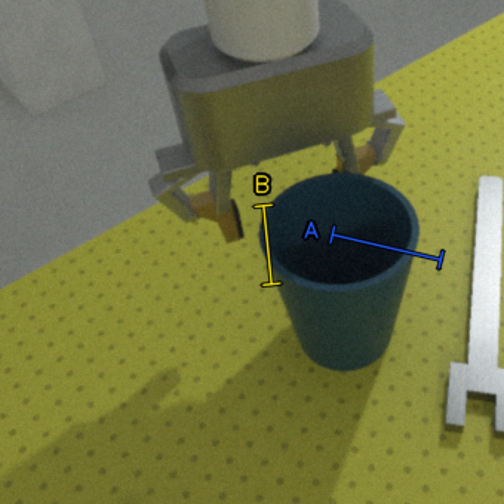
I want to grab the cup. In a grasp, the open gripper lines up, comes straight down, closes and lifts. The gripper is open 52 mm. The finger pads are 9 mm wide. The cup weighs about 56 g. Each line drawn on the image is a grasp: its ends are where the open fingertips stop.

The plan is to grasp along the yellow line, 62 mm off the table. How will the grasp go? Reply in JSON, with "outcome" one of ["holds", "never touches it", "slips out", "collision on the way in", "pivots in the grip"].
{"outcome": "collision on the way in"}
